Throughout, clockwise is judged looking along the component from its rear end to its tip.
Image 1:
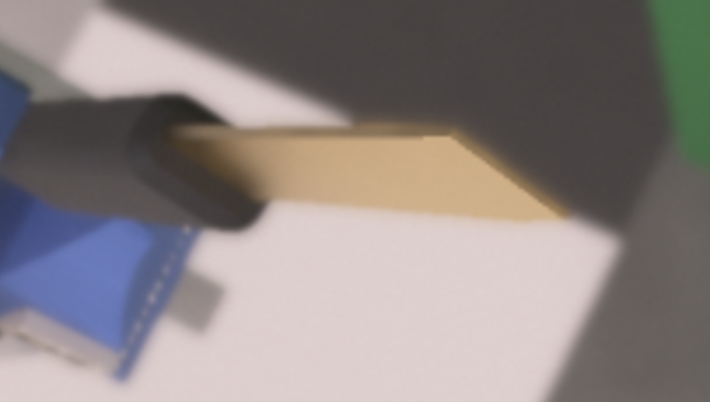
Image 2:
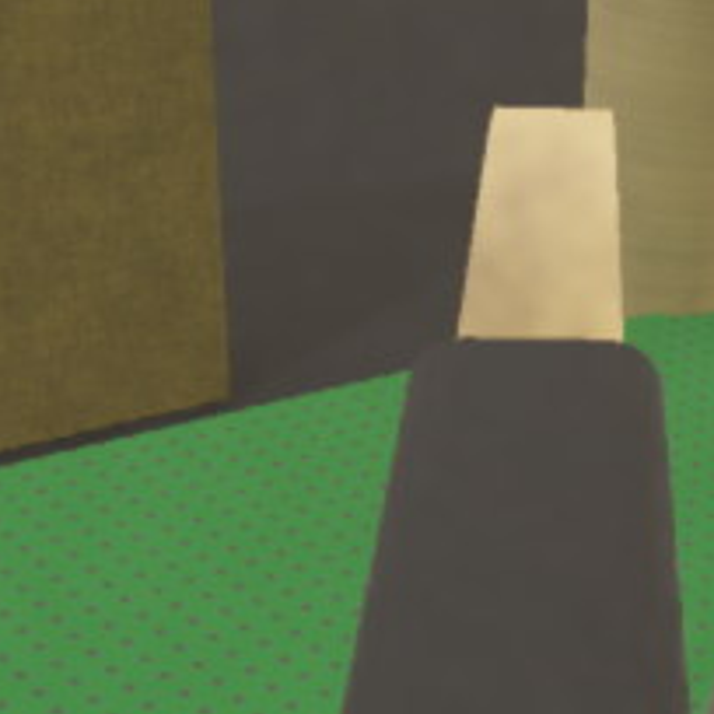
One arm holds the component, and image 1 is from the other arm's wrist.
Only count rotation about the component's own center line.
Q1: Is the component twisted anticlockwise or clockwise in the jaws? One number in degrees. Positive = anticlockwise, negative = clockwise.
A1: 4
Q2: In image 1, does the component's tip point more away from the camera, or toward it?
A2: Toward
